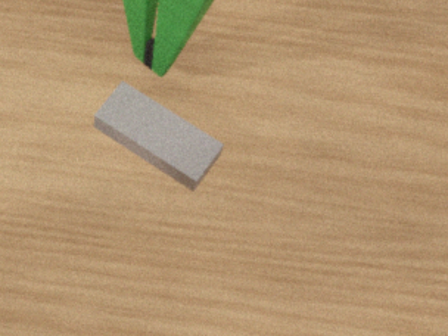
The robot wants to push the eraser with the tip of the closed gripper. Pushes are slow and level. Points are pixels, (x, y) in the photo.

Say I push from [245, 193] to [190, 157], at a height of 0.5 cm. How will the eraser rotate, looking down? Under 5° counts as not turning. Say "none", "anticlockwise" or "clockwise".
none
